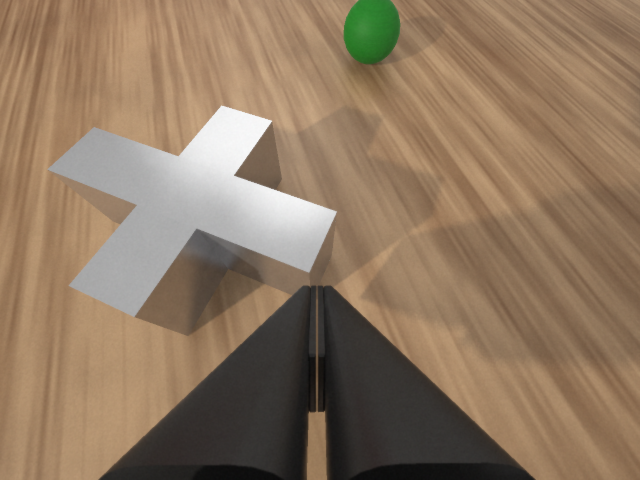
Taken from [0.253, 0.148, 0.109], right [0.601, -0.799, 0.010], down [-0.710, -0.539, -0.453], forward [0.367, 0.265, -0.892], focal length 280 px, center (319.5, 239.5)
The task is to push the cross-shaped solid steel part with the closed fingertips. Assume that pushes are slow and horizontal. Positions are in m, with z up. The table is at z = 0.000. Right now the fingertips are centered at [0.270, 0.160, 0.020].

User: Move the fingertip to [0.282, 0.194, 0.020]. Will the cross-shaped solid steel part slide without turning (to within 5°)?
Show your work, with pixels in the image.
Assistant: The push goes from [316, 309] to [264, 226].
In the image, it goes mostly up.
The center of mass is at [205, 217]. Projected to the push's height, it's at [202, 213].
The push's line passes right of the center of mass.
Pushing up, right of the center of mass, turns it counterclockwise.
Answer: No.
